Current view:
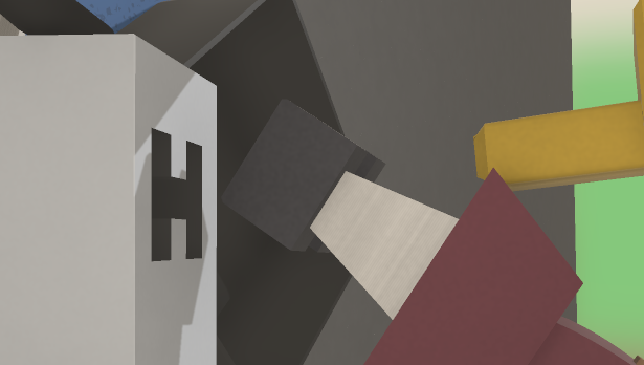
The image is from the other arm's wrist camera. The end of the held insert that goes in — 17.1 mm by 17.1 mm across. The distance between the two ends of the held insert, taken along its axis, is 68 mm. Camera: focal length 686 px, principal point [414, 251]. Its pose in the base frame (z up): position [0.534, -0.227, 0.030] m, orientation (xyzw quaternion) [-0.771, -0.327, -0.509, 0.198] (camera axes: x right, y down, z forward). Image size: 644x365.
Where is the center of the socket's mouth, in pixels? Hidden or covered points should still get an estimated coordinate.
[178, 198]

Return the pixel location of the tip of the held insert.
[273, 157]

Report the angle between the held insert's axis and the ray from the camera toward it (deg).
66°

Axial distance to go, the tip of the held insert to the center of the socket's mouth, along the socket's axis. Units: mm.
11.8 mm

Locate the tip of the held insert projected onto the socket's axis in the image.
[259, 199]

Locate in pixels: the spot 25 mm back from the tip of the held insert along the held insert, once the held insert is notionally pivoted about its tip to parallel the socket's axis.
[437, 157]

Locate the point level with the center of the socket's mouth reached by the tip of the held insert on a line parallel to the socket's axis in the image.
[198, 157]

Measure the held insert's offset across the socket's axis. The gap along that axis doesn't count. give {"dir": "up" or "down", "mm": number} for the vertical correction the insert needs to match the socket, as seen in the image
{"dir": "down", "mm": 6.1}

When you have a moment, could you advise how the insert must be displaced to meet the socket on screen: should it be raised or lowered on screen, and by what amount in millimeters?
Lowered, 6.1 mm

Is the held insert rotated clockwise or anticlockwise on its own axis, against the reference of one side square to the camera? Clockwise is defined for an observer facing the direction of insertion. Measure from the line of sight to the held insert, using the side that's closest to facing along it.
Anticlockwise

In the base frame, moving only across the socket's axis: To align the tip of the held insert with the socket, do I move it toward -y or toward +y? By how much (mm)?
-y, 9.5 mm

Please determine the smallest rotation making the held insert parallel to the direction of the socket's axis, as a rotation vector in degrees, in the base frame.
[-27, -17, 11]

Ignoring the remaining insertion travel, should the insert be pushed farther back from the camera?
No.

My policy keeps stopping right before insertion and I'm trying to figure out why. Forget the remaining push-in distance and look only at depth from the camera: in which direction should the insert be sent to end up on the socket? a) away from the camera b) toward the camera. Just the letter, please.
b

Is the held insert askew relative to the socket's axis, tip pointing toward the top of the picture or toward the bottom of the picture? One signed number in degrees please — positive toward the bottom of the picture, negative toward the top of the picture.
-32

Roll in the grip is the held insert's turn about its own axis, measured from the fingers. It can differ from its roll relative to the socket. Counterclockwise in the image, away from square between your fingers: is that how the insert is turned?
No

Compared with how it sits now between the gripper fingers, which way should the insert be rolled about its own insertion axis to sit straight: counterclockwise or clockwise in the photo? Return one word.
counterclockwise

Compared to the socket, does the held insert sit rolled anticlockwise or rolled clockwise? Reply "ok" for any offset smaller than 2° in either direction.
ok

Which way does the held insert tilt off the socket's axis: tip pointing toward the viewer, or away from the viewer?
Away
